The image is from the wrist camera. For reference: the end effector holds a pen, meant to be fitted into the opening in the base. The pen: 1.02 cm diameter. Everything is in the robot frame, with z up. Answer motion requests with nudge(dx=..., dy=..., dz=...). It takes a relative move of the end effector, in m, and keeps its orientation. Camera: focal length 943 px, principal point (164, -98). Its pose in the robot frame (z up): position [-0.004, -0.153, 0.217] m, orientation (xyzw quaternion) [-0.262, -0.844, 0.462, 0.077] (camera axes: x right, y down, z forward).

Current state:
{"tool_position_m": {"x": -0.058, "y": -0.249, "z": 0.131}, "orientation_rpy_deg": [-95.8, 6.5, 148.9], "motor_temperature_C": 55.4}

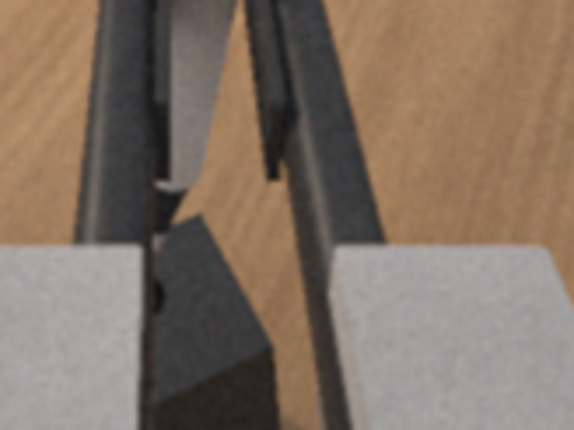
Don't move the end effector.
nudge(dx=0.000, dy=0.000, dz=0.000)

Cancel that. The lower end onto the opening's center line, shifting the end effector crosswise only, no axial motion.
nudge(dx=0.005, dy=-0.001, dz=0.000)

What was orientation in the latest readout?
[-95.8, 6.5, 148.9]
